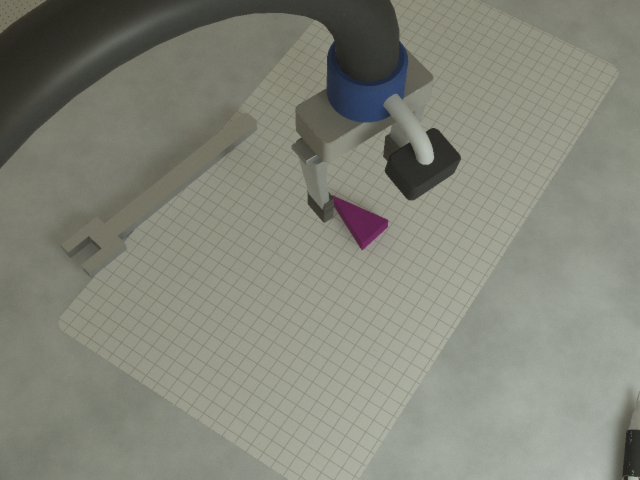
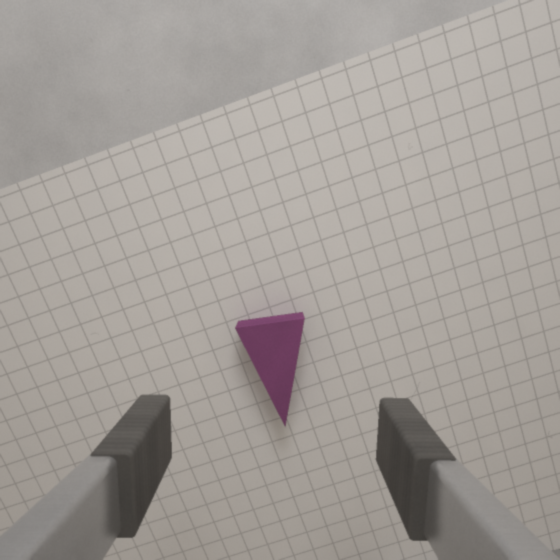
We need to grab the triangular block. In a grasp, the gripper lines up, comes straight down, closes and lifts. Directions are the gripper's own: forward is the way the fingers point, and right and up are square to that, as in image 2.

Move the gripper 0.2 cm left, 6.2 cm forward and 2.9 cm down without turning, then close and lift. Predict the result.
It's held firmly, and lifts cleanly.
